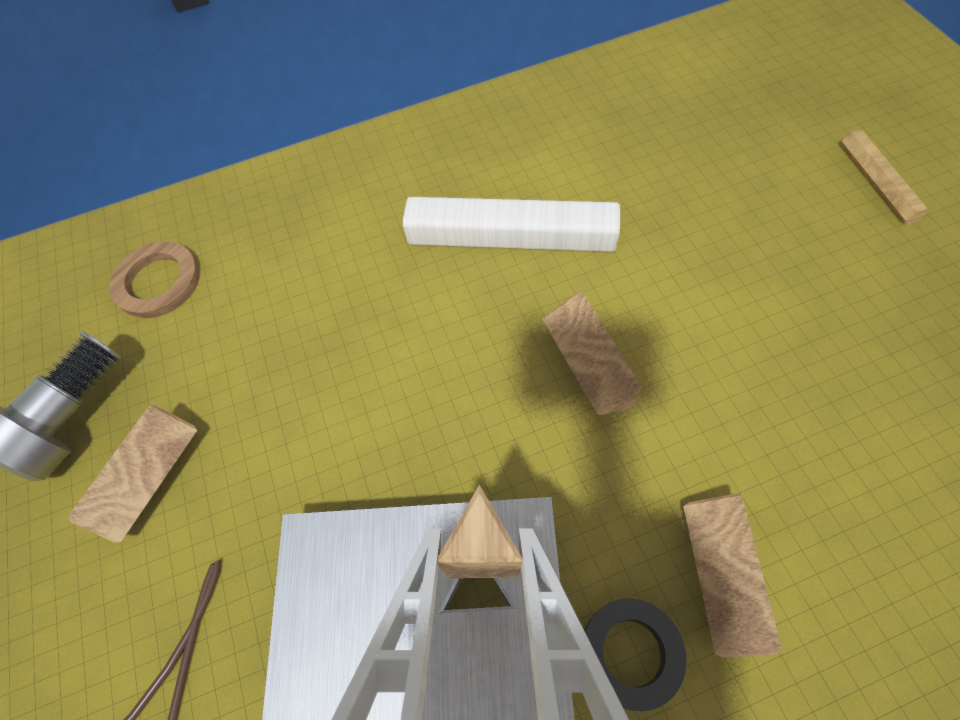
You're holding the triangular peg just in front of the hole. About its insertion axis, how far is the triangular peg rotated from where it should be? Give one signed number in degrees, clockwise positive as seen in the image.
+3°
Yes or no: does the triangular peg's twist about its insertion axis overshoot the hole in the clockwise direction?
Yes
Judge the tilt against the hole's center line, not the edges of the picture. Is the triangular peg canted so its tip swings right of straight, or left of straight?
Left
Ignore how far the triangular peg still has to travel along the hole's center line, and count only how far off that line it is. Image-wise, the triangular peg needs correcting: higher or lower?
Lower
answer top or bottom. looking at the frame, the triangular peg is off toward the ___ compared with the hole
top
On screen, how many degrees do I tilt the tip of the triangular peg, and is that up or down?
3°, down
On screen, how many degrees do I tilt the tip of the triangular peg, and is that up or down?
3°, down
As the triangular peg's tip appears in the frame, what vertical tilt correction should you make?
Tip tilted down
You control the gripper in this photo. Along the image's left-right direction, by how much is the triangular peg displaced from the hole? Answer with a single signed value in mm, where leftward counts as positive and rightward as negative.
-3.9 mm
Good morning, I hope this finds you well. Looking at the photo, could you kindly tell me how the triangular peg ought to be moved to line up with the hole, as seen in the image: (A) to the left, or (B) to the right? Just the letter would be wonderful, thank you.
A
